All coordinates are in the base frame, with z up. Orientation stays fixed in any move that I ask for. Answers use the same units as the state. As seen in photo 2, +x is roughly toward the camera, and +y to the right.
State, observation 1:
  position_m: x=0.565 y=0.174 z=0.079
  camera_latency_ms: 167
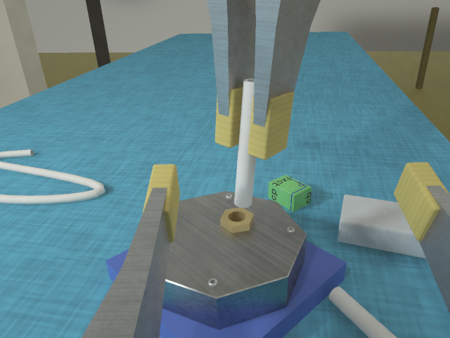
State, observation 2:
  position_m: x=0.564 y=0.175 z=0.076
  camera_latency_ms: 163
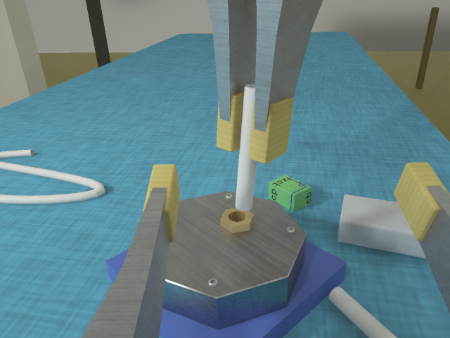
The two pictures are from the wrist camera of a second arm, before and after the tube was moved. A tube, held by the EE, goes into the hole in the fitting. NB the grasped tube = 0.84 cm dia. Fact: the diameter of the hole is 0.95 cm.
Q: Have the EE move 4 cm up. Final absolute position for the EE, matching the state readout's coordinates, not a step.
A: x=0.564 y=0.175 z=0.116
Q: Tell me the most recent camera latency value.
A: 163 ms
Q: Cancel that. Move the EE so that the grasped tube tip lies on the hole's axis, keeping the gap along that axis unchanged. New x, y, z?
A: x=0.556 y=0.172 z=0.076
